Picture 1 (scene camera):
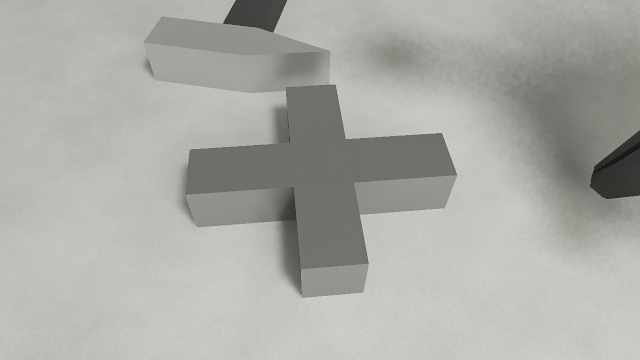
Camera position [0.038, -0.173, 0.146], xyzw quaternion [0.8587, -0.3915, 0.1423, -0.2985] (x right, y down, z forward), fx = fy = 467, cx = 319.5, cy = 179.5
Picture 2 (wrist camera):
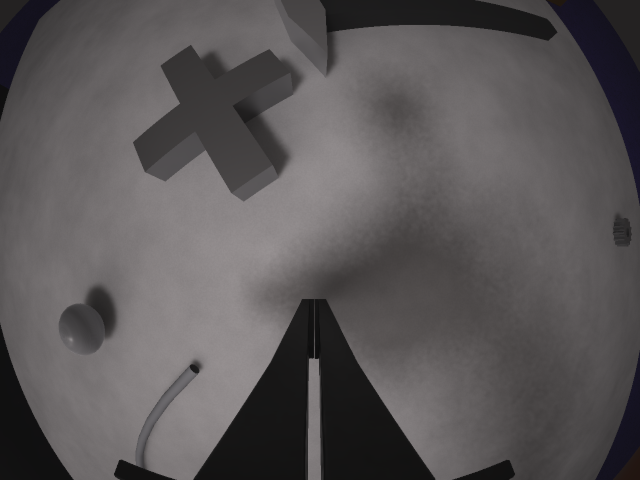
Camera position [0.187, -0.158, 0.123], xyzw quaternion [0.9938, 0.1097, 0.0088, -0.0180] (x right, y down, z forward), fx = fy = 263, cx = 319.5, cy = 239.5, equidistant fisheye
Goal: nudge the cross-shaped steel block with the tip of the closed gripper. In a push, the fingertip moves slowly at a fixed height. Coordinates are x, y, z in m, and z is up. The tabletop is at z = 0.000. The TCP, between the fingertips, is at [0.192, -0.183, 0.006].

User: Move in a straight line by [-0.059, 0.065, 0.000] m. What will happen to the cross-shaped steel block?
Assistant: It slides along with almost no turn.

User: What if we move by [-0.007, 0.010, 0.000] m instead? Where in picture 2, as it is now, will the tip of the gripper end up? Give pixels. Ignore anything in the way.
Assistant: [302, 279]

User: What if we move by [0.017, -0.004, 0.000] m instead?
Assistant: [348, 319]

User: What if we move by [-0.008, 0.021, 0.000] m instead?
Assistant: [307, 256]
